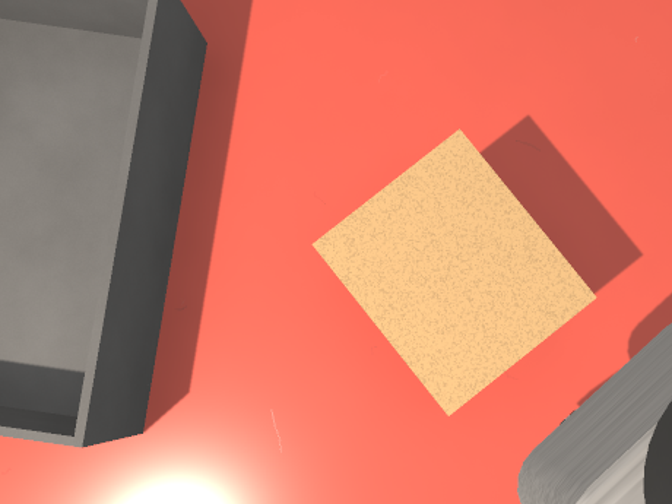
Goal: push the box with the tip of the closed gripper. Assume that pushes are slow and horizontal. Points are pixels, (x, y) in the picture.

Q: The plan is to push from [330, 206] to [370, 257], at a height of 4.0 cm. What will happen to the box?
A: It slides, and turns counterclockwise by about 5° (seen from above).
